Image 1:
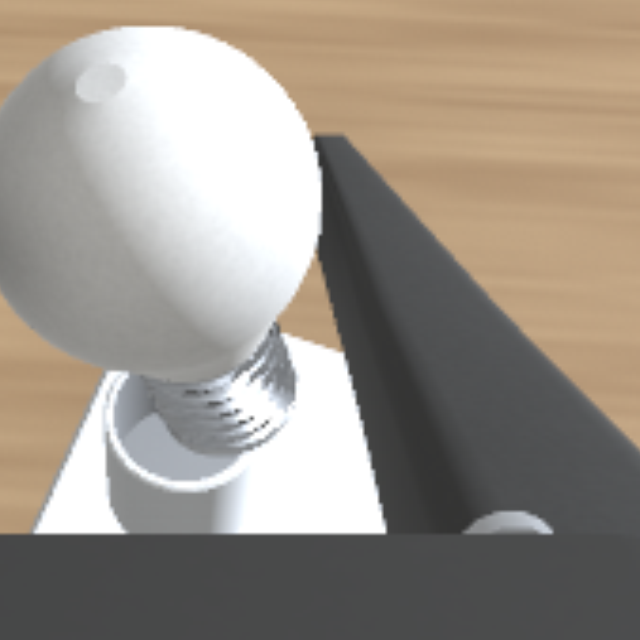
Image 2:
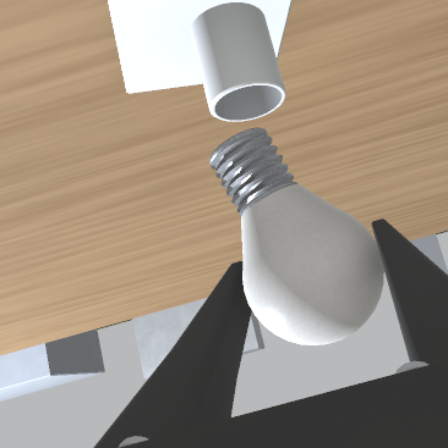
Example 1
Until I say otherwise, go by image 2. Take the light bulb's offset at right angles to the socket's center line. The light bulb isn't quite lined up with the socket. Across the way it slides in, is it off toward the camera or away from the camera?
toward
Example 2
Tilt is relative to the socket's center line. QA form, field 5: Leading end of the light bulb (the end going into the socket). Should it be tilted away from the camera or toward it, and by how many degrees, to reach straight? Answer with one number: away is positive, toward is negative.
3.5°
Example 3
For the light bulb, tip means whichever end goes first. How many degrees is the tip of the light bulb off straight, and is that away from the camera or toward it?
3.5°, toward the camera
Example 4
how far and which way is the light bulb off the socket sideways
5.4 mm left
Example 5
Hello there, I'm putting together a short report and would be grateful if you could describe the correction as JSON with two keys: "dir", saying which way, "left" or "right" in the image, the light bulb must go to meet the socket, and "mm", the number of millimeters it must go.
{"dir": "right", "mm": 5.4}
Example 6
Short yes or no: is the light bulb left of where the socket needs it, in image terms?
Yes
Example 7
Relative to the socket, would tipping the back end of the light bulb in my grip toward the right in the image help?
No
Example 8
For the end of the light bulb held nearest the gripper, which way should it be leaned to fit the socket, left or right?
left
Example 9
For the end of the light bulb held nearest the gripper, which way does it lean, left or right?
right
